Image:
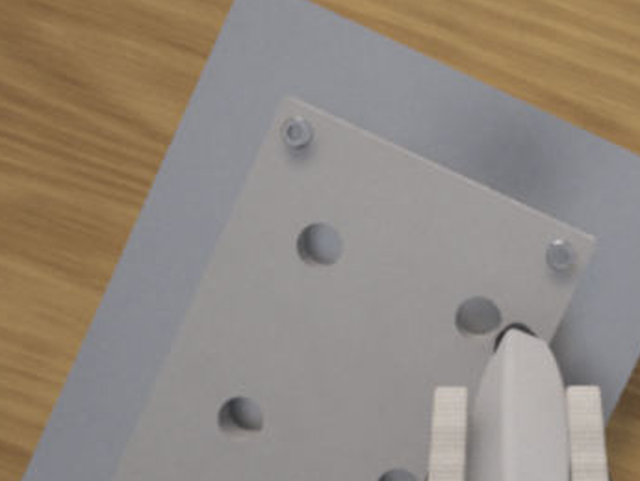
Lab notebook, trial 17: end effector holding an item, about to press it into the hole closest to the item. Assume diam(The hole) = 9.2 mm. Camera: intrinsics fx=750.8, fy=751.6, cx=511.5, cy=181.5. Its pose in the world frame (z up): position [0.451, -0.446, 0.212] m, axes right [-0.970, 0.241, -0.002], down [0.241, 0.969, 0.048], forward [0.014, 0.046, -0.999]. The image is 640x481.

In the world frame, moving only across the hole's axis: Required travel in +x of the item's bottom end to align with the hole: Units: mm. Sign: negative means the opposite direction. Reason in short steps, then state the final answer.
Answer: Move right ≈ -7.7 mm, along [-0.97, 0.24, 0.00]
Move down in the image ≈ -2.2 mm, along [0.24, 0.97, 0.00]
x: -7.7 × -0.97 + -2.2 × 0.24 = 6.9 mm
Answer: +6.9
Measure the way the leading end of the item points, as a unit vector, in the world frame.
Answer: [-0.10, -0.40, -0.91]
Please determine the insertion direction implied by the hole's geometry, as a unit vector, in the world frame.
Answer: [0.00, 0.00, -1.00]
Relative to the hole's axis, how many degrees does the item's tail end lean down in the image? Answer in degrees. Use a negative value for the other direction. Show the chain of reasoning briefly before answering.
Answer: Leading end at (516, 332)
30 mm back along its center line: (517, 451)
If it were straight, that would be at (517, 380)
The difference has a component of 77.1 px down in the image
At about 6.18 px/mm, that's 77.1 / 6.18 = 12.5 mm
Its tail end leans asin(12.5 / 30) = 25° that way, so its leading end points up in the image
Answer: +25
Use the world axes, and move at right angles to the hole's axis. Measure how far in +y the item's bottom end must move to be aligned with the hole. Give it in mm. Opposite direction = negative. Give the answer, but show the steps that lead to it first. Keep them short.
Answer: Move right ≈ -7.7 mm, along [-0.97, 0.24, 0.00]
Move down in the image ≈ -2.2 mm, along [0.24, 0.97, 0.00]
y: -7.7 × 0.24 + -2.2 × 0.97 = -4.0 mm
Answer: -4.0
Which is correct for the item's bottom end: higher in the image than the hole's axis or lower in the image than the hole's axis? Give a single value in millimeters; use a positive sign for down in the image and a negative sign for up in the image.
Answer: +2.2
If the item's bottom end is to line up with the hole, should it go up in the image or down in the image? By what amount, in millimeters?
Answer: up, 2.2 mm
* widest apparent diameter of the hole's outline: 46 px
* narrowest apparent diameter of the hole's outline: 45 px
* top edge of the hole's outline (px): (478, 296)
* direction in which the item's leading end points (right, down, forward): [0.00, -0.46, 0.89]
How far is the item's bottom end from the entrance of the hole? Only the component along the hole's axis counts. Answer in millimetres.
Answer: Hard to tell when looking along the axis: about 0 to 13 mm. A look from the side would settle it.
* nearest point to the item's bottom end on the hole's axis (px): (477, 321)
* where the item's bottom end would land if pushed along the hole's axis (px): (516, 330)
